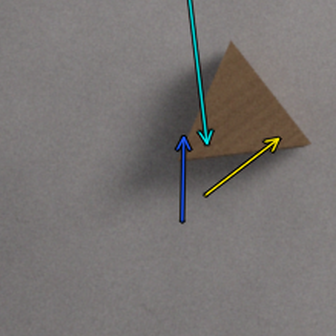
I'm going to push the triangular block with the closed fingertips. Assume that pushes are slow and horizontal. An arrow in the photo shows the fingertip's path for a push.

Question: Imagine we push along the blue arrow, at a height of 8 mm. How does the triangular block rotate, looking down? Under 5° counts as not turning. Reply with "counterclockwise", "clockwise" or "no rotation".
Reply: clockwise

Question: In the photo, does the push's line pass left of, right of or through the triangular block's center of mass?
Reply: Left of it

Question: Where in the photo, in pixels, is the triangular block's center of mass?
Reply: (238, 116)

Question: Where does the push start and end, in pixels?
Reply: From (182, 221) to (183, 137)
